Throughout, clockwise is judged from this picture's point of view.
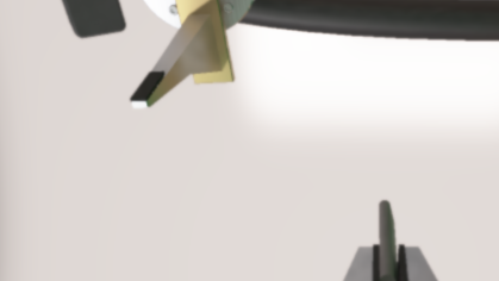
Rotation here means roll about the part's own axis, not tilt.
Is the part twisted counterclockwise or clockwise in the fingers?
Counterclockwise
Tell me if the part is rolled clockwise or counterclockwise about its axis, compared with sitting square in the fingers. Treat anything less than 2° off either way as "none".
Counterclockwise
